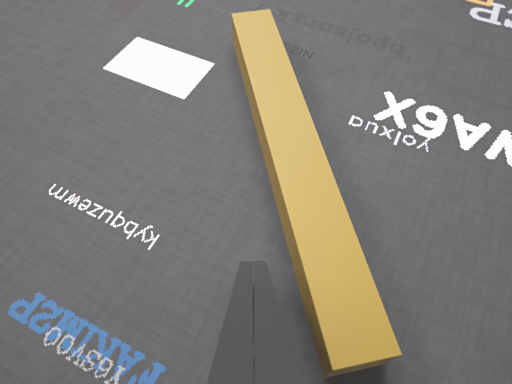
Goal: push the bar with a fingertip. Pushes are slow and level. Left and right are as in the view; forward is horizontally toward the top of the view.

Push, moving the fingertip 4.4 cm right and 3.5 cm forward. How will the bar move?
It slides, and turns counterclockwise by about 25° (seen from above).
